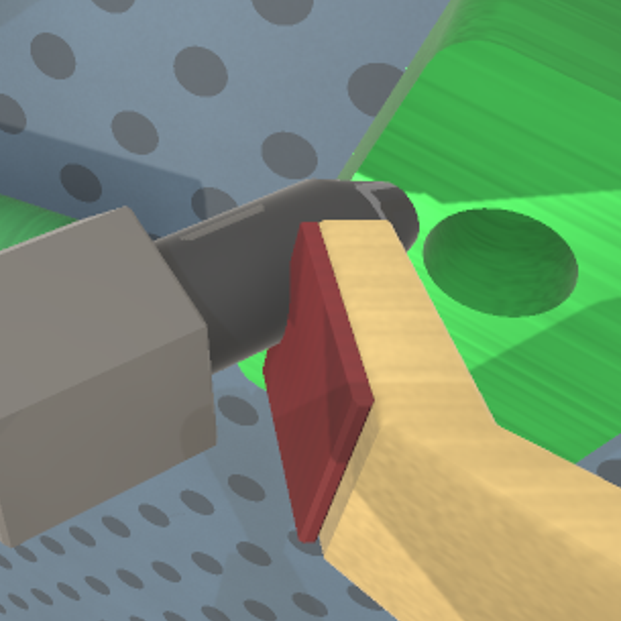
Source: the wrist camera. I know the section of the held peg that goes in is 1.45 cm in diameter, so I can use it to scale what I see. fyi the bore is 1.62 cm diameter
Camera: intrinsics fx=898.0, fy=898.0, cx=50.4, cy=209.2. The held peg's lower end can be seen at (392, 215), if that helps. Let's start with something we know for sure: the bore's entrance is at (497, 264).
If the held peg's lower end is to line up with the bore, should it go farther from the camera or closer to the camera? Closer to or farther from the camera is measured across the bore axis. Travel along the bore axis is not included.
farther

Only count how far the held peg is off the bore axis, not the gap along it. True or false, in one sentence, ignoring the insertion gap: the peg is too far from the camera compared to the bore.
False, it is not too far from the camera.

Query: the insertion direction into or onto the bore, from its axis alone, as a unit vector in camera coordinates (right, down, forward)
[0.50, -0.60, 0.62]

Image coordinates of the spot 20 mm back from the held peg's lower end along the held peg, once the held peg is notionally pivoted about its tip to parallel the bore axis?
(337, 340)

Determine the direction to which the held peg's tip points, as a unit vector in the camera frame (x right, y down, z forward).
[0.89, -0.34, 0.32]

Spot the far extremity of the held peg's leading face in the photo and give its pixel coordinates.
(384, 240)

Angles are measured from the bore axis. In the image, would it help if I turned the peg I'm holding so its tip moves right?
No

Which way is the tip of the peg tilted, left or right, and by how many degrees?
Right, 32.6 degrees

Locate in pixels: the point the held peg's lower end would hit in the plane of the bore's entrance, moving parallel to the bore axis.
(405, 184)

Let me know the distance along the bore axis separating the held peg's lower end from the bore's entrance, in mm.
6

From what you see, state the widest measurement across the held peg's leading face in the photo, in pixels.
71

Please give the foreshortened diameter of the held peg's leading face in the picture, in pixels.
45
